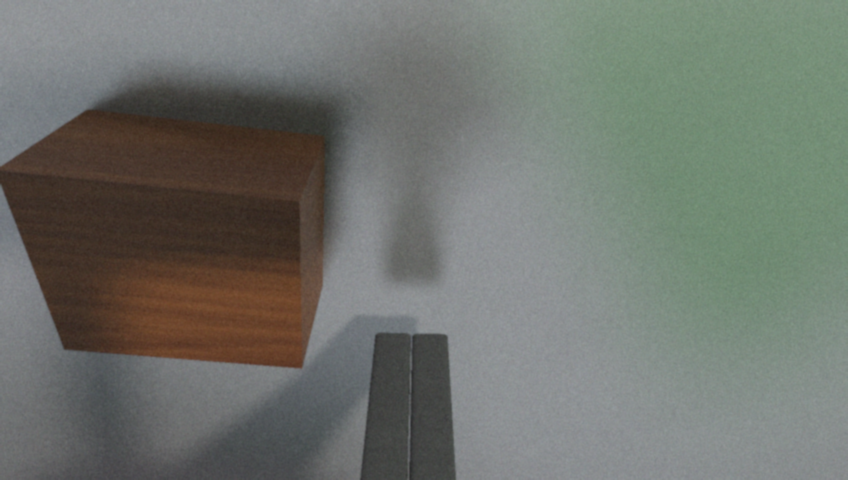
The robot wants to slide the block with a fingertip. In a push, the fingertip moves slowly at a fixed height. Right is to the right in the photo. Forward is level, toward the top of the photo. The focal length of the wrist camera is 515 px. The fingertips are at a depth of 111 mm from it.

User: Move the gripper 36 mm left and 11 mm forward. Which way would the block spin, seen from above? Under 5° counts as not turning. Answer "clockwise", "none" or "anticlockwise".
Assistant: clockwise

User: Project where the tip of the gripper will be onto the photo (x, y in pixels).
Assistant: [234, 312]
